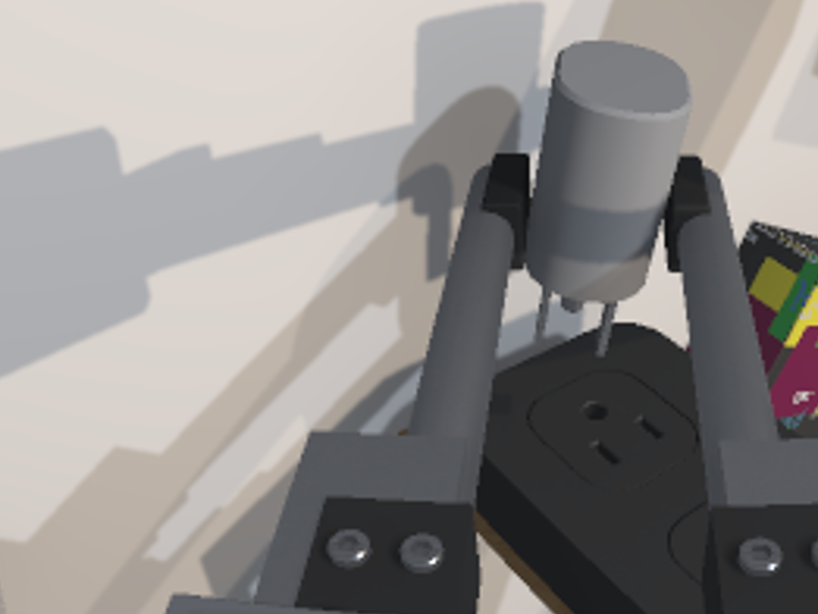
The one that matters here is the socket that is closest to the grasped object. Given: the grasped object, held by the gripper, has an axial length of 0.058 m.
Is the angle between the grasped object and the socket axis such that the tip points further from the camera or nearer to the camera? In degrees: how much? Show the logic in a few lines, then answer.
If it were straight, the grasped object would be seen about 51° from end-on
It's seen about 49° from end-on
Its rear end leans 51 - 49 = 2° nearer to the camera, so its tip points further from the camera
So: further, 2°
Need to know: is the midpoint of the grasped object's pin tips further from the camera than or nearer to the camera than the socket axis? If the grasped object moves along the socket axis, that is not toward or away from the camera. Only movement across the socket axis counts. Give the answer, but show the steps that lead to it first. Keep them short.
Tip at (570, 325), socket at (612, 426)
Gap along the axis ≈ 21.7 mm
Pushed straight in, it lands at (563, 401)
Its miss has a component of 19.3 px further from the camera
Scale that way ≈ 3.17 px/mm
Offset = 19.3 / 3.17 = 6.1 mm
So: further
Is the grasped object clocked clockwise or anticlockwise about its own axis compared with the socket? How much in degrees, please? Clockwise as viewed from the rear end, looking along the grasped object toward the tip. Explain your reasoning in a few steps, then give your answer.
Across its tip, its midline runs from (536, 320) to (604, 330)
Matched to the socket, that would run from (543, 336) to (596, 314)
So it's rolled about 41° clockwise
So: clockwise, 41°
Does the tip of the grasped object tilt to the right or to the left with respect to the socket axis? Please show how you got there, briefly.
Tip at (570, 325)
50 mm back along its center line: (616, 112)
If it were straight, that would be at (591, 105)
The difference has a component of 25.2 px to the right
At about 5.66 px/mm, that's 25.2 / 5.66 = 4.5 mm
Its rear end leans asin(4.5 / 50) = 5° that way, so its tip points to the left
So: left
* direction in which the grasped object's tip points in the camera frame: [-0.19, 0.81, 0.55]
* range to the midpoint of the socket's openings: 20.0 cm
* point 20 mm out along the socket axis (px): (622, 356)
